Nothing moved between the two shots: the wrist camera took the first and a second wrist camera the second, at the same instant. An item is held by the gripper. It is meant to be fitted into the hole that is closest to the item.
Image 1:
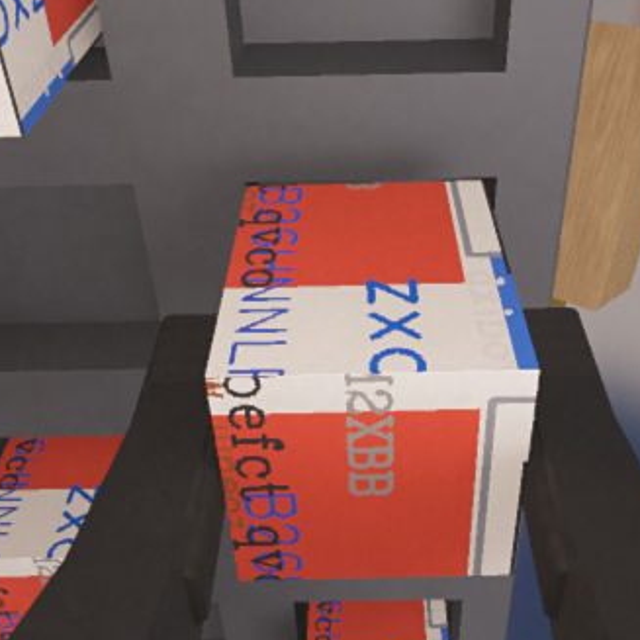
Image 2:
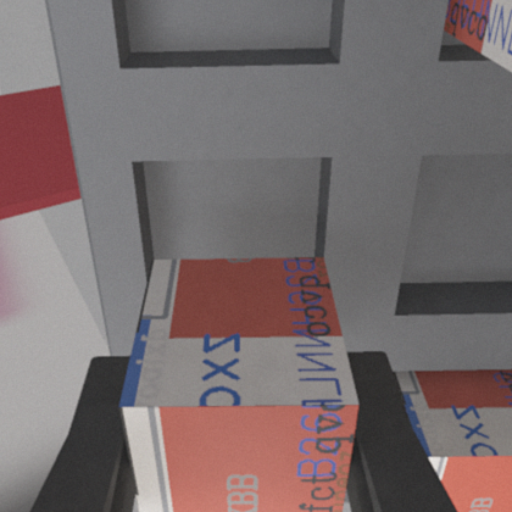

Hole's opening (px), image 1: x=372, y=279
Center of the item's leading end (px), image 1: x=367, y=279
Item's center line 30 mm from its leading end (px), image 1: x=373, y=467
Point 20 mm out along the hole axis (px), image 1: x=375, y=378
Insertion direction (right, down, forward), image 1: [0.00, -0.54, 0.84]
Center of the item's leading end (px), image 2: x=238, y=324
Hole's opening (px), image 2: x=233, y=246
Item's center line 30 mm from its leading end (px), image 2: x=239, y=467
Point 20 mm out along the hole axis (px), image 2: x=234, y=310
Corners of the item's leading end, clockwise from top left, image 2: x=151, y=259, x=323, y=256, x=313, y=381, x=166, y=382
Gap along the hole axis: 11.8 mm
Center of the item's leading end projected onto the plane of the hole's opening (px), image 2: x=238, y=287
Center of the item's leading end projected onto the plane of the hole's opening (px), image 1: x=366, y=227
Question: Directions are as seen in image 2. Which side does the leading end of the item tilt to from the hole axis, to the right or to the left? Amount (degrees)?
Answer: Right, 1 degree
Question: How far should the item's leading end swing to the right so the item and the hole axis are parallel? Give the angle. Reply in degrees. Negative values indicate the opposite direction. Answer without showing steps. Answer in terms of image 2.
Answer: -1
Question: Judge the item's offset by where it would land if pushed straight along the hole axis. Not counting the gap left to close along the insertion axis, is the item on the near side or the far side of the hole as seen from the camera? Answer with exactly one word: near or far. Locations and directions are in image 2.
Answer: far
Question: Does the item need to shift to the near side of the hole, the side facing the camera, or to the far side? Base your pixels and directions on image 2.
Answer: near
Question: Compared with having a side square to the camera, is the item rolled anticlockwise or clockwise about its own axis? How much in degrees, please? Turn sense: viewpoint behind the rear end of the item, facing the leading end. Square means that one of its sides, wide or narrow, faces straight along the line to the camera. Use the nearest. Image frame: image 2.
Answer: 0 degrees
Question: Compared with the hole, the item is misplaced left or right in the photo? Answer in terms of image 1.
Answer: Left
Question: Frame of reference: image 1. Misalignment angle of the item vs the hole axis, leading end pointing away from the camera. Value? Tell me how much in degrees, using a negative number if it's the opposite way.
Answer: 1
